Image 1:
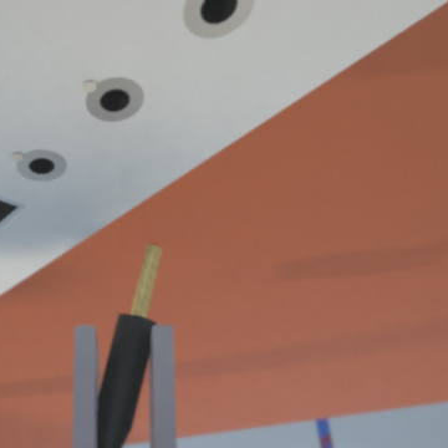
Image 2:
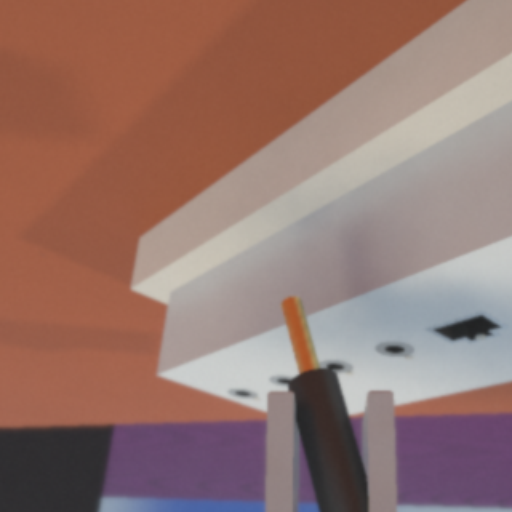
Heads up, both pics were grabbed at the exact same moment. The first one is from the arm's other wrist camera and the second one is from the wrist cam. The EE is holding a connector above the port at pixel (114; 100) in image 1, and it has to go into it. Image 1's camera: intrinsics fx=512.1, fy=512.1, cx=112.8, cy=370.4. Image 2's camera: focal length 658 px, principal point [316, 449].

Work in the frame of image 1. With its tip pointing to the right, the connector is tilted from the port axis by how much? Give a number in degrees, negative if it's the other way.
20
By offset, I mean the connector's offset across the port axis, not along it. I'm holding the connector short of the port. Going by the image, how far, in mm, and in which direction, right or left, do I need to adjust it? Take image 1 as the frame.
4 mm, left
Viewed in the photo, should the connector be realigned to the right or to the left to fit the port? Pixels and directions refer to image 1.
Left
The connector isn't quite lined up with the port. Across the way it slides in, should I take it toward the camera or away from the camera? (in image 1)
toward
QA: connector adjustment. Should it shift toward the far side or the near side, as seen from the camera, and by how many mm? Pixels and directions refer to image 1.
Near side, 43 mm
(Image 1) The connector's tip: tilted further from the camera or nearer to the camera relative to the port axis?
nearer
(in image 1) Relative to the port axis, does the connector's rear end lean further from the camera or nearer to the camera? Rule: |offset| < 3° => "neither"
further
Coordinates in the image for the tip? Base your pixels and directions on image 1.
[155, 245]
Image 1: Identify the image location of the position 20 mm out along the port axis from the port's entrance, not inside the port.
[127, 216]
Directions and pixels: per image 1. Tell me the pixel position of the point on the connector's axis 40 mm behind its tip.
[115, 412]
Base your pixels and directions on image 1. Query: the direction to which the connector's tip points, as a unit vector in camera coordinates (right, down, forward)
[0.24, -0.97, 0.07]
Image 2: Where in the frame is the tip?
[290, 300]
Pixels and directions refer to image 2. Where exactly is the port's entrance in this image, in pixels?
[335, 366]
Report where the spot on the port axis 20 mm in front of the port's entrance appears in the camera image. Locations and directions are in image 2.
[328, 443]
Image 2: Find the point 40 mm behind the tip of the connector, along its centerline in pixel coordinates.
[343, 495]
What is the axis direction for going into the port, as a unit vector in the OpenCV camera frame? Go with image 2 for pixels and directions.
[0.09, -0.97, 0.23]
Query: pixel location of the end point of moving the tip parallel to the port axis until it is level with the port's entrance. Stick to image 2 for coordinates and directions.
[292, 283]
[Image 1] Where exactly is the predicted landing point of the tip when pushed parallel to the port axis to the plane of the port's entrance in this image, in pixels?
[153, 231]
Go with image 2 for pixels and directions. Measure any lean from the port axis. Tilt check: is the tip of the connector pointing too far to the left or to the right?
left
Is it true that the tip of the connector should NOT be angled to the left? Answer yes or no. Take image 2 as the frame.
yes
